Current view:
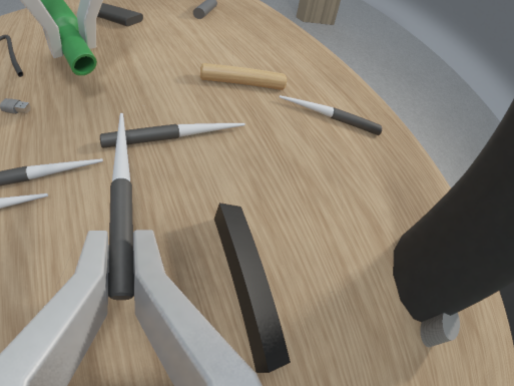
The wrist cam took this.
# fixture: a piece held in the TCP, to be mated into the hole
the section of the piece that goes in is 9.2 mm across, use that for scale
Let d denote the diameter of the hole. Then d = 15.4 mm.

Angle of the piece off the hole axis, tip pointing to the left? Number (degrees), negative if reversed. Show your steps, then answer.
Tip at (121, 114)
50 mm back along its center line: (121, 180)
If it were straight, that would be at (158, 178)
The difference has a component of 33.0 px to the left
At about 1.98 px/mm, that's 33.0 / 1.98 = 16.7 mm
Its rear end leans asin(16.7 / 50) = 20° that way, so its tip points to the right
Answer: -20
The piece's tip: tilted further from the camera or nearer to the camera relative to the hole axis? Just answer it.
Further
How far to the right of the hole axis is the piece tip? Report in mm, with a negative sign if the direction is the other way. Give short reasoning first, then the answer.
Tip at (121, 114), hole at (84, 65)
Gap along the axis ≈ 60.3 mm
Pushed straight in, it lands at (90, 63)
Its miss has a component of 6.6 px to the right
Scale that way ≈ 1.35 px/mm
Offset = 6.6 / 1.35 = 4.9 mm
Answer: 4.9
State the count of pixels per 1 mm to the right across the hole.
1.4
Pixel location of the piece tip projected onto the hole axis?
(113, 116)
